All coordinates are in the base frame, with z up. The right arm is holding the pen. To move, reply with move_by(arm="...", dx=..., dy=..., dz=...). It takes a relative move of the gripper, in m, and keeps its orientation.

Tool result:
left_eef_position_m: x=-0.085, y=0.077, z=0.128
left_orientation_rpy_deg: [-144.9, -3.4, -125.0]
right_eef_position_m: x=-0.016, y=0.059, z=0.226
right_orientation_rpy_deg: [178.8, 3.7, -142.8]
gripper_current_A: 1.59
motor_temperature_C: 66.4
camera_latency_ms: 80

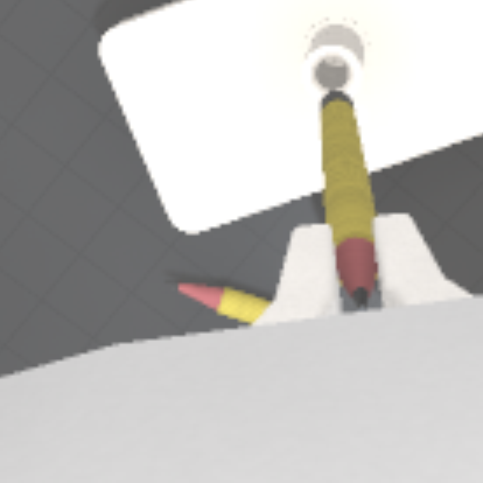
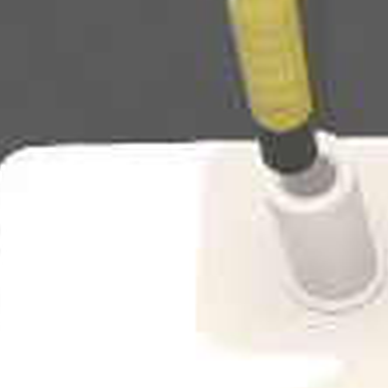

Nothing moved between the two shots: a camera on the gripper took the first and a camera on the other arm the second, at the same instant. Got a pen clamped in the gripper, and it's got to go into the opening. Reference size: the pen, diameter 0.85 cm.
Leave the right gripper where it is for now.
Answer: move_by(arm="right", dx=0.000, dy=0.000, dz=0.000)
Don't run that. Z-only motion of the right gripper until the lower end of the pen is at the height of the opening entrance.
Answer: move_by(arm="right", dx=0.000, dy=0.000, dz=-0.014)
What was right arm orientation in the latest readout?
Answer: [178.8, 3.7, -142.8]
